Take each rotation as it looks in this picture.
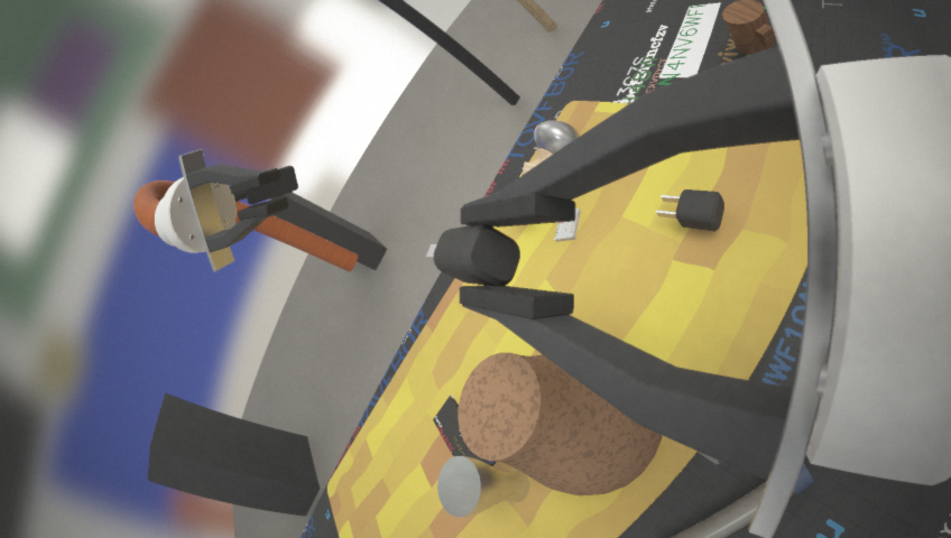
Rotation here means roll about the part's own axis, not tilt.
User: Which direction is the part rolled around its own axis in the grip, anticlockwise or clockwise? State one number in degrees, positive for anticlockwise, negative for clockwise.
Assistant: -24
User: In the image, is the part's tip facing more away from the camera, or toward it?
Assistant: away
